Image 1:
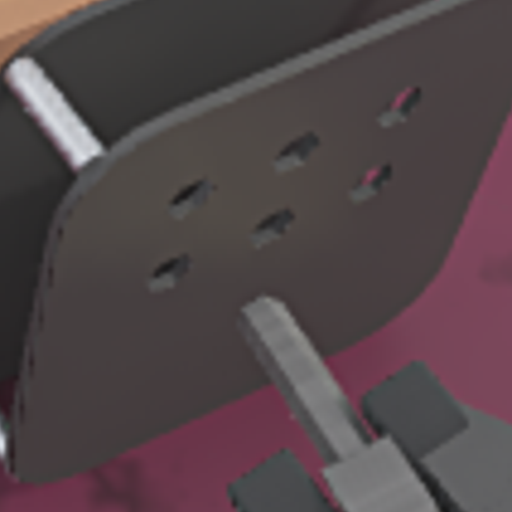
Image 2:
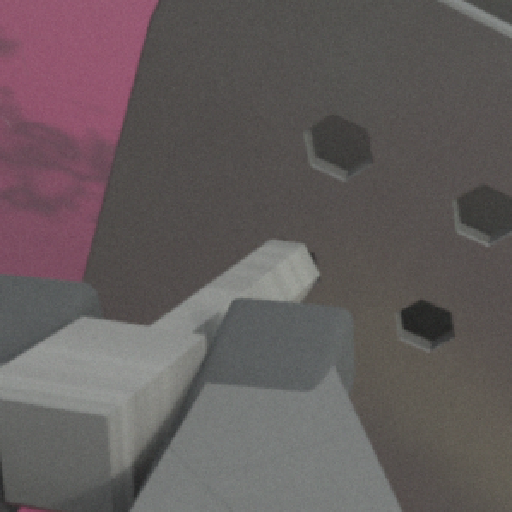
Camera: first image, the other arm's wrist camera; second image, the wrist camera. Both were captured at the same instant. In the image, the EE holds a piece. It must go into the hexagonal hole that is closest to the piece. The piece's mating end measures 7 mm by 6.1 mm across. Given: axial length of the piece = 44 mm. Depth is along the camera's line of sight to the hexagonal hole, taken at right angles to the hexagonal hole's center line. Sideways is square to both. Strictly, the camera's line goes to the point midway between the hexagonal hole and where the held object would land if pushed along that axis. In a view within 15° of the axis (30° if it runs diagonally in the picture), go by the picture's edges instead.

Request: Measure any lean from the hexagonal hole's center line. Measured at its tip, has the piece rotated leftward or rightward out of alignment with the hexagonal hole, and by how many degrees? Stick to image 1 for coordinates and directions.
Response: Rightward, 4°
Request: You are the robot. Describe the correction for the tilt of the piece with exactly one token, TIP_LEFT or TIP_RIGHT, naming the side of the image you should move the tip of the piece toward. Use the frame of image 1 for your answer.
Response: TIP_LEFT
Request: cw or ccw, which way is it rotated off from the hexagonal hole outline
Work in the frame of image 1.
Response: ccw
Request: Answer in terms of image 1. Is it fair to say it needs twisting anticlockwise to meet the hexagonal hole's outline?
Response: No
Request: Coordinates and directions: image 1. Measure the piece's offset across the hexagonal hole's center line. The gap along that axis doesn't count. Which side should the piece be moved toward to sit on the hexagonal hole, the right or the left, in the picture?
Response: right
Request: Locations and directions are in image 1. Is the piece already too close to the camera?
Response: No
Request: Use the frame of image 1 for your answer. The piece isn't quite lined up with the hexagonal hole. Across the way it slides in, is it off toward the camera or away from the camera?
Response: away
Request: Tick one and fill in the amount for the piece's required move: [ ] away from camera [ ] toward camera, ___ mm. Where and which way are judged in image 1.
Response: Toward camera, 4.7 mm
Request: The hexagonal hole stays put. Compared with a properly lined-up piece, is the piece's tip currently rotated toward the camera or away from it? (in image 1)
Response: The tip is rotated 17° away from the camera.
